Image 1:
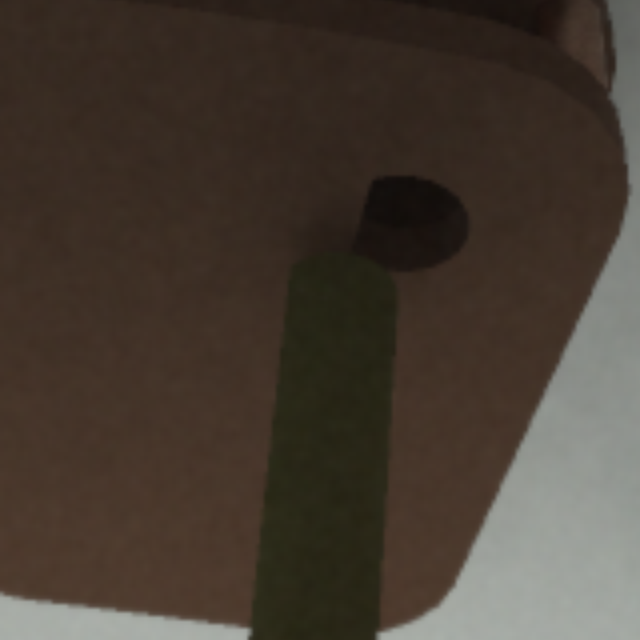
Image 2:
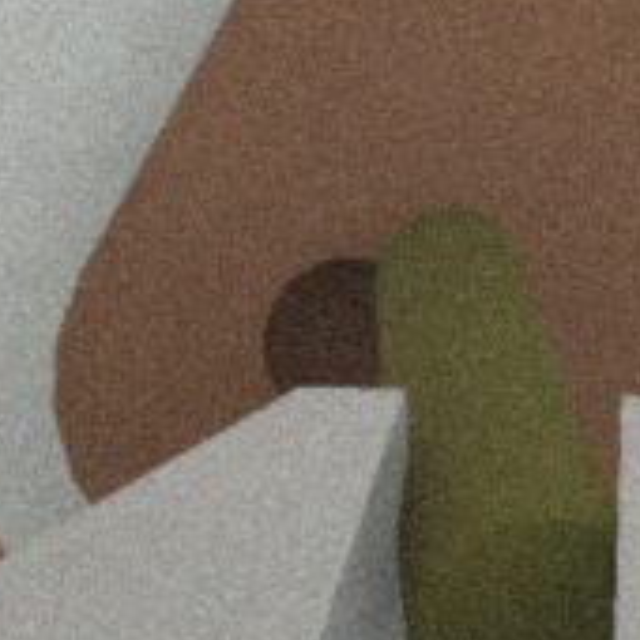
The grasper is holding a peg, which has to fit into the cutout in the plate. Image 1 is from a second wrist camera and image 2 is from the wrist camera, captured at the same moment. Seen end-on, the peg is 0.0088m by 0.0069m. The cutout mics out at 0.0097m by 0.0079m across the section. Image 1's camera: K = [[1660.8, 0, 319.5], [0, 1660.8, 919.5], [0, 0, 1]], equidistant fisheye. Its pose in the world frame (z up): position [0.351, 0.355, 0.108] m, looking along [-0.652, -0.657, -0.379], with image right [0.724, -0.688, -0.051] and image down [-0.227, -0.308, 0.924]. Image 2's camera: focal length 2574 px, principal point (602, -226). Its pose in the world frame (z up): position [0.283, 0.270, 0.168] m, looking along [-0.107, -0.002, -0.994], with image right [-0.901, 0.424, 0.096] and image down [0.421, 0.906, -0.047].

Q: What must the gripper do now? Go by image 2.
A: Turn the peg 28° clockwise, as seen from its rear end. Shift the peg 5.8 mm left and 3.5 mm down in the image. Then slide it straight in.
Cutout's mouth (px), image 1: (401, 224)
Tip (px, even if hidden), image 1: (338, 290)
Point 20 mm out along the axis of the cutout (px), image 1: (394, 437)
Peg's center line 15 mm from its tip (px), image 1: (325, 444)
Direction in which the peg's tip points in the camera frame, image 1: [0.07, -0.91, 0.40]
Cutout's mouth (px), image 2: (349, 343)
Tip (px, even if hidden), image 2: (452, 284)
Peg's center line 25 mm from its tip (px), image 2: (477, 380)
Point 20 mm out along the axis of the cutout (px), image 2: (348, 413)
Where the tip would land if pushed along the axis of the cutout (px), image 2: (451, 278)
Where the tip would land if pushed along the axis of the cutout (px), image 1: (339, 271)
